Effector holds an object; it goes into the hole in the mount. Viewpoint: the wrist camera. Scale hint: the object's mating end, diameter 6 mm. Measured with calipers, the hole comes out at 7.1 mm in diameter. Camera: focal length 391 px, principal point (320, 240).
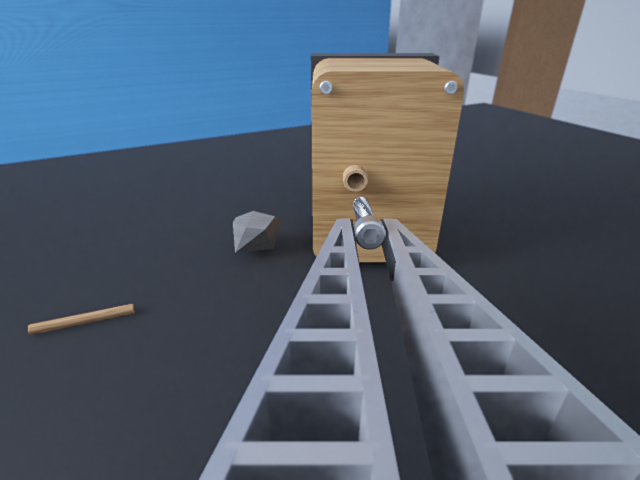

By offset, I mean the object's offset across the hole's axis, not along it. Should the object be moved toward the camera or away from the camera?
toward the camera
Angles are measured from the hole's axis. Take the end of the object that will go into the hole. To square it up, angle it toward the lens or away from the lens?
Toward the lens
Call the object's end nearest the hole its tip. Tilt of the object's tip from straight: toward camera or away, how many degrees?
Away, 7.7°
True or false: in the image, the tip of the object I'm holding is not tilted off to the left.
False
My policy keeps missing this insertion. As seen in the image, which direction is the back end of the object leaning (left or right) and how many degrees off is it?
Right, 1.6 degrees
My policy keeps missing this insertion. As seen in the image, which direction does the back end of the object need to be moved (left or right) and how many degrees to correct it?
Left, 1.6 degrees
